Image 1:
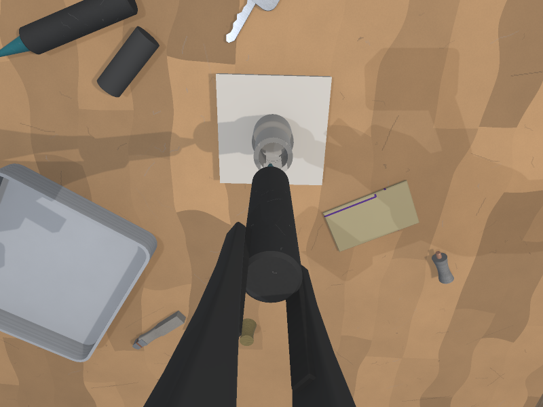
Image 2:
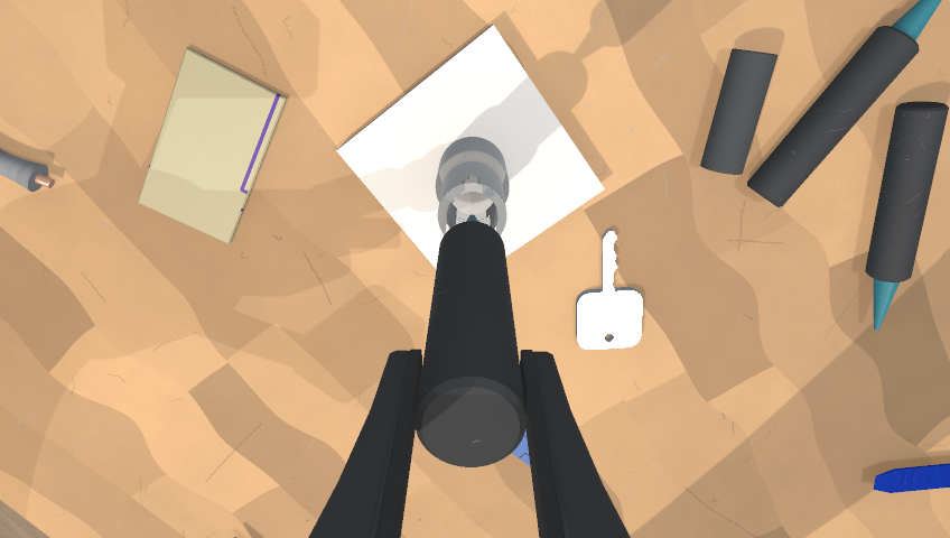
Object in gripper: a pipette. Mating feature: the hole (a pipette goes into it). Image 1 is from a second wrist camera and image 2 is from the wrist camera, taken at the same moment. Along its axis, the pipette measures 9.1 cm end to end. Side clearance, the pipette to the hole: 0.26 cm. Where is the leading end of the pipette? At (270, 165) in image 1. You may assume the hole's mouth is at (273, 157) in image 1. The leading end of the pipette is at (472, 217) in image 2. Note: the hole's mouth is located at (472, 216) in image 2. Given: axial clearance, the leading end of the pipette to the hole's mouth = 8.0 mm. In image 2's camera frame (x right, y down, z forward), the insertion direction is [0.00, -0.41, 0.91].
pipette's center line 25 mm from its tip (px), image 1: (270, 183)
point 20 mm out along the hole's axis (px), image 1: (273, 169)
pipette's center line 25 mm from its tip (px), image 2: (472, 251)
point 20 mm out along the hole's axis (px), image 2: (472, 241)
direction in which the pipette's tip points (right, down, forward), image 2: [0.00, -0.41, 0.91]
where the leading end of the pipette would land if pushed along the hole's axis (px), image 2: (472, 208)
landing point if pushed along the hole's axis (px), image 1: (270, 160)
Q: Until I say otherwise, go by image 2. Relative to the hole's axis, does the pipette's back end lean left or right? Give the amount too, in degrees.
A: 0.0°
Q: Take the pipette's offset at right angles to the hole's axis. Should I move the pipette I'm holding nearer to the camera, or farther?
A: I should move it farther.
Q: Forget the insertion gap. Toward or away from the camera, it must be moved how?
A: Away from the camera
